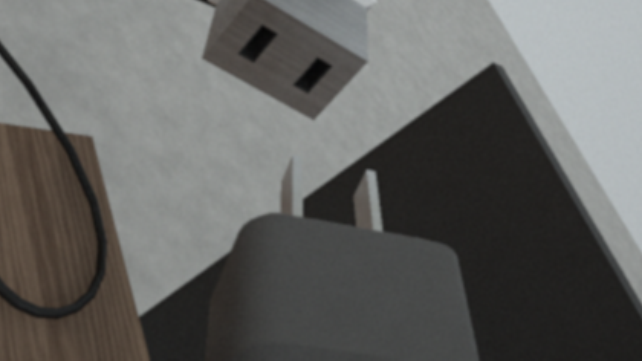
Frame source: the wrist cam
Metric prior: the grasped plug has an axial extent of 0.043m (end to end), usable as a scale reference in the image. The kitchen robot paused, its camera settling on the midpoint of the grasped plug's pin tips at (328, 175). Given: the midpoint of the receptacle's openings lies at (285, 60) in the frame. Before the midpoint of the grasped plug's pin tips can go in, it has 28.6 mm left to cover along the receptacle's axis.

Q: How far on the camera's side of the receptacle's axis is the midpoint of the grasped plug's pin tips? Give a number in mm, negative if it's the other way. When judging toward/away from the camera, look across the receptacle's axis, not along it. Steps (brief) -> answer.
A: Tip at (328, 175), receptacle at (285, 60)
Gap along the axis ≈ 28.6 mm
Pushed straight in, it lands at (332, 70)
Its miss has a component of 7.2 px further from the camera
Scale that way ≈ 4.17 px/mm
Offset = 7.2 / 4.17 = 1.7 mm
Final answer: -1.7

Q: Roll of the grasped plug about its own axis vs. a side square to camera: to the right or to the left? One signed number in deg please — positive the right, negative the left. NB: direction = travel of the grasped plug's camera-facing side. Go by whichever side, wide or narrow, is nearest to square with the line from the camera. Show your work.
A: Across its tip, its midline runs from (286, 166) to (368, 183)
Square to the camera, that would run from (284, 178) to (371, 171)
So it's rolled about 21° to the right
Final answer: 21

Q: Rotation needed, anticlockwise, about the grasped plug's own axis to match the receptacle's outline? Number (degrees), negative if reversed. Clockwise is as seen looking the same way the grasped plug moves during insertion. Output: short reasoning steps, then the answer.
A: Across its tip, its midline runs from (286, 166) to (368, 183)
Matched to the receptacle, that would run from (292, 158) to (362, 191)
So it's rolled about 17° anticlockwise
Final answer: -17

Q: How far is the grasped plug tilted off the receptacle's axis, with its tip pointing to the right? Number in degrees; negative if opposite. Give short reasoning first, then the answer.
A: Tip at (328, 175)
30 mm back along its center line: (337, 338)
If it were straight, that would be at (322, 335)
The difference has a component of 15.6 px to the right
At about 7.47 px/mm, that's 15.6 / 7.47 = 2.1 mm
Its tail end leans asin(2.1 / 30) = 4° that way, so its tip points to the left
Final answer: -4

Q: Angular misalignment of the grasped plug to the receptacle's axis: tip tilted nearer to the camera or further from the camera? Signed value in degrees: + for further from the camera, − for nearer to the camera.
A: -1
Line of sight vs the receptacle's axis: 36°
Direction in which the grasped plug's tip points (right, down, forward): [-0.11, -0.53, 0.84]
